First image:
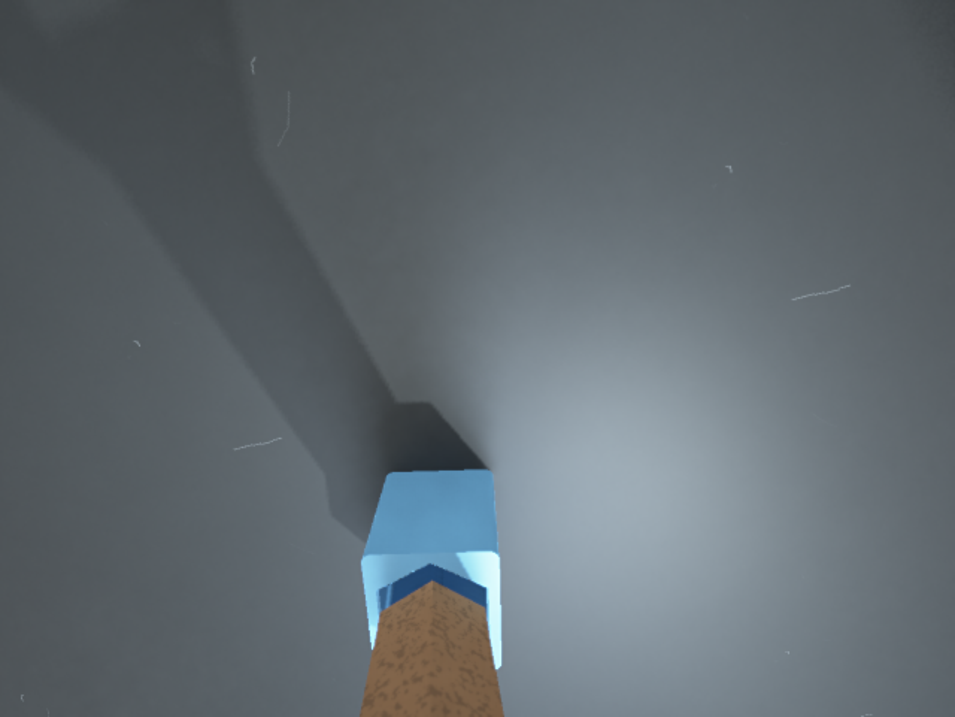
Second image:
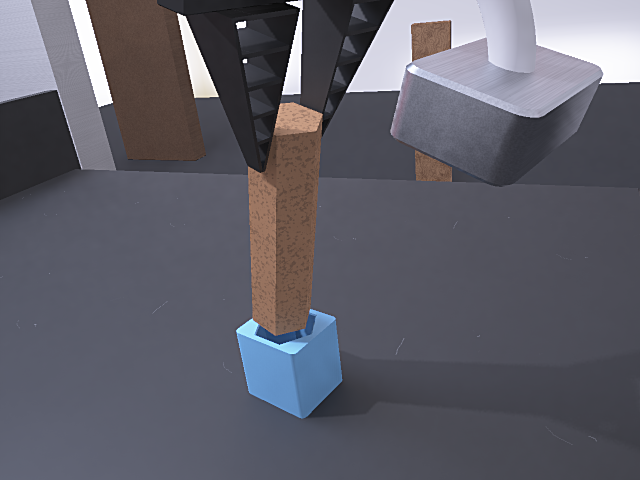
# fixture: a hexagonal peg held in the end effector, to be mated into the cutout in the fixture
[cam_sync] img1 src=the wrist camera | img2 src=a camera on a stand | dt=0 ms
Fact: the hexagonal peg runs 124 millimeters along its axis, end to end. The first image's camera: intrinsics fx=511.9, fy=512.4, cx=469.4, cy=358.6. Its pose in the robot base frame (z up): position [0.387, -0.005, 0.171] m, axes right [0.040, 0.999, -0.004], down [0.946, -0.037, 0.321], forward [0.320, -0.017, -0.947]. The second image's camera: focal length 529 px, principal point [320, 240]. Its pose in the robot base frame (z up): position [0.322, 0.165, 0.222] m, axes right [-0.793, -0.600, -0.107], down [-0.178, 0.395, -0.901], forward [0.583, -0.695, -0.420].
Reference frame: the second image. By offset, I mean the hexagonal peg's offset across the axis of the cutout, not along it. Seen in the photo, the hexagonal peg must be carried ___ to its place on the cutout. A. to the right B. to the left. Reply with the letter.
A
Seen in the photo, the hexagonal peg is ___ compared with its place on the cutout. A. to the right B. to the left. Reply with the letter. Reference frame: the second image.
B
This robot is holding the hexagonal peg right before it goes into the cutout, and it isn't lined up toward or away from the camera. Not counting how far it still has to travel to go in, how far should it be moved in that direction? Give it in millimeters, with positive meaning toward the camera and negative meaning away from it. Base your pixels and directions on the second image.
+0.8 mm
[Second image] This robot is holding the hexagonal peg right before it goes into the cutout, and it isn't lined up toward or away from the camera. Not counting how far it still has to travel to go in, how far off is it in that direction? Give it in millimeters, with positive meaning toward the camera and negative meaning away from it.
-0.8 mm
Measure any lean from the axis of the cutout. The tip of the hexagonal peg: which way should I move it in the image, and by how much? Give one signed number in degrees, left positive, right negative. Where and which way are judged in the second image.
-7°
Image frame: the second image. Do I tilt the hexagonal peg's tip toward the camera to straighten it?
Yes.
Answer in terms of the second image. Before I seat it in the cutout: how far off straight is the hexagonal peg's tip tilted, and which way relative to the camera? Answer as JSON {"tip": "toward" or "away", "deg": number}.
{"tip": "away", "deg": 14}
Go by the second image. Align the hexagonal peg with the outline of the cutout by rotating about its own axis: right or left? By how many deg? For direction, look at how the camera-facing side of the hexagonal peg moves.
2 degrees right
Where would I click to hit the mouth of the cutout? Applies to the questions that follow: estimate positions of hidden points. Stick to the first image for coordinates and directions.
[434, 615]
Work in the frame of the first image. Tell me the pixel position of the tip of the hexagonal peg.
[433, 639]
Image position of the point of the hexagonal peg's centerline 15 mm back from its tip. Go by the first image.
[433, 673]
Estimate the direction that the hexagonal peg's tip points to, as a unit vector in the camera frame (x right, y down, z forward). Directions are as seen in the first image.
[-0.07, -0.06, 1.00]
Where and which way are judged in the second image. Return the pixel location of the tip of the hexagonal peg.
[282, 313]
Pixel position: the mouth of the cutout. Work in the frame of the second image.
[285, 324]
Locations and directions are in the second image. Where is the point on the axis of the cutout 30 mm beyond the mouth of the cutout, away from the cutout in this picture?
[278, 280]
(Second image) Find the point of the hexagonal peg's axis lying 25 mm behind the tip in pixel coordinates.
[282, 282]
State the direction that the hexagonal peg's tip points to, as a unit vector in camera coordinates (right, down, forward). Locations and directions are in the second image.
[-0.06, 0.79, 0.61]
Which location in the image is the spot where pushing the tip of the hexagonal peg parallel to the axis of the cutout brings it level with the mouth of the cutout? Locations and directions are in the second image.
[283, 324]
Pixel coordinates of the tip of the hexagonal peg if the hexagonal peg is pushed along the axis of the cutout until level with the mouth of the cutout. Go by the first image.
[435, 618]
